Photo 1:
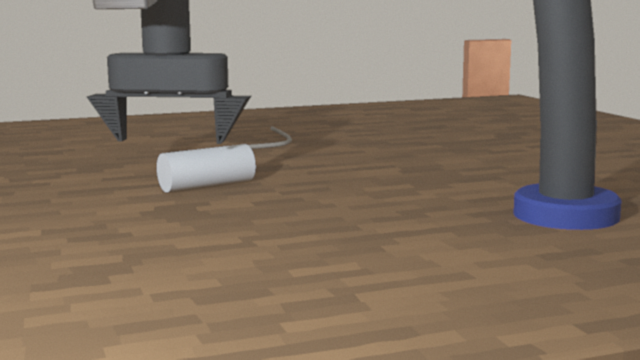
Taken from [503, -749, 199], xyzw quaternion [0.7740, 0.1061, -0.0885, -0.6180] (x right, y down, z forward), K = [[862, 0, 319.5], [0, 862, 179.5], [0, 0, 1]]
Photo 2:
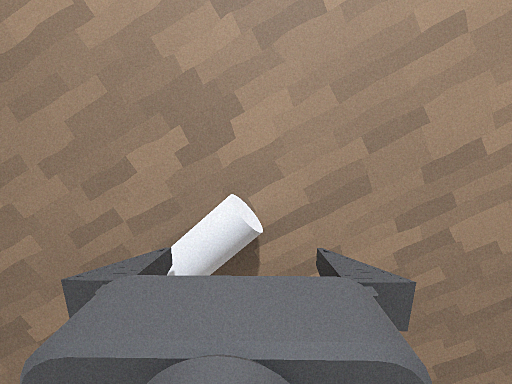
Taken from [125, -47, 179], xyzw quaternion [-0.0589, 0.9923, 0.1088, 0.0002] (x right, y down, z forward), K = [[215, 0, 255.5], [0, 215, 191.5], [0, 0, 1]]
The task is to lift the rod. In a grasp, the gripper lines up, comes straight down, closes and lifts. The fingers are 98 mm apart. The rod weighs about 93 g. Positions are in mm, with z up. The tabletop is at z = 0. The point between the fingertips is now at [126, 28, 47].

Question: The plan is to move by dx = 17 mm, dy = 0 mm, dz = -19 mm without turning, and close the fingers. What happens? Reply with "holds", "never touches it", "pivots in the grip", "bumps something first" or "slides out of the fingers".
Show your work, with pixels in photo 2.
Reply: Open fingertips: [159, 240] and [287, 241]
Their height above the table: 28 mm
Way in: clear.
The fingers overlap it by 10 mm from their tips.
They meet a corner or a slope.
That's too steep for friction to hold.
Answer: slides out of the fingers

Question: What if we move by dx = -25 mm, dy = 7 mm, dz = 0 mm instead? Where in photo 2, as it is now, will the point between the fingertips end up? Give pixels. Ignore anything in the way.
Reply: [279, 269]

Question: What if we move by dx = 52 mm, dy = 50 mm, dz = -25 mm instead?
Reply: [177, 288]

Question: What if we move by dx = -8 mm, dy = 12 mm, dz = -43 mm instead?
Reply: [254, 244]

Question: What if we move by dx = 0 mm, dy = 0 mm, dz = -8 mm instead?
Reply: [245, 250]

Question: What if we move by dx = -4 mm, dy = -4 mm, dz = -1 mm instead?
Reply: [250, 251]

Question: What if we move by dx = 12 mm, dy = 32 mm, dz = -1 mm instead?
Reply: [222, 294]

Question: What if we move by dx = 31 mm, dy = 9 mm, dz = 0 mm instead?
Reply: [197, 263]
